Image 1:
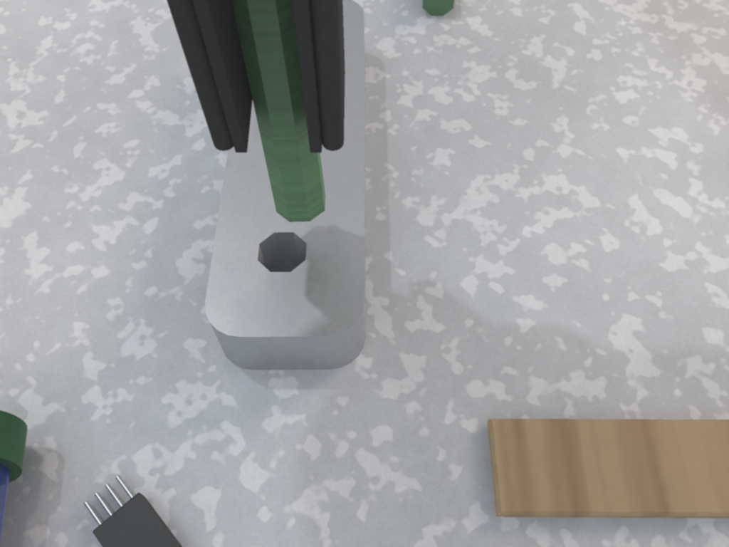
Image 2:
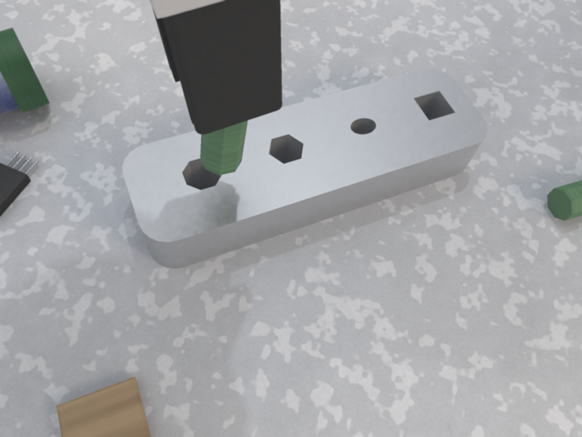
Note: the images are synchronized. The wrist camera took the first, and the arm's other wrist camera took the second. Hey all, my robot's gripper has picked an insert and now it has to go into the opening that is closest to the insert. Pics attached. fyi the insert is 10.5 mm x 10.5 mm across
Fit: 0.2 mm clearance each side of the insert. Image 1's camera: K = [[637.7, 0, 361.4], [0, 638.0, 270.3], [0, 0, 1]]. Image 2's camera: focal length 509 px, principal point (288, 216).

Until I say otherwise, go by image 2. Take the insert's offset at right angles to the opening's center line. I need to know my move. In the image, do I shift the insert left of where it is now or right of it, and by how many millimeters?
Left of it, 6 mm
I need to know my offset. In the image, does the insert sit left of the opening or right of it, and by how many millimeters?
Right of it, 6 mm
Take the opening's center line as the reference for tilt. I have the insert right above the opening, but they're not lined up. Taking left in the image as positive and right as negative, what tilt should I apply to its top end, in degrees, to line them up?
7°
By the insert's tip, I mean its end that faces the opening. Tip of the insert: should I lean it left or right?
Right.
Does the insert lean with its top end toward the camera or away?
away
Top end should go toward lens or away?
toward
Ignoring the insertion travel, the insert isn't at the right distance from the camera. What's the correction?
Move it farther from the camera.
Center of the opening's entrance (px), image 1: (282, 251)
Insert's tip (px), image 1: (301, 204)
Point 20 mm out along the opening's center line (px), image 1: (270, 196)
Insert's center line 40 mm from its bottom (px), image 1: (273, 35)
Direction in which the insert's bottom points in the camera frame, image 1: [0.05, 0.63, 0.77]
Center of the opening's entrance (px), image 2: (202, 173)
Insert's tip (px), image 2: (221, 159)
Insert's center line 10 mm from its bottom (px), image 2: (223, 134)
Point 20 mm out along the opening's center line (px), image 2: (196, 129)
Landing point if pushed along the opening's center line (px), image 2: (222, 182)
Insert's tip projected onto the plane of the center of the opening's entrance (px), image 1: (306, 235)
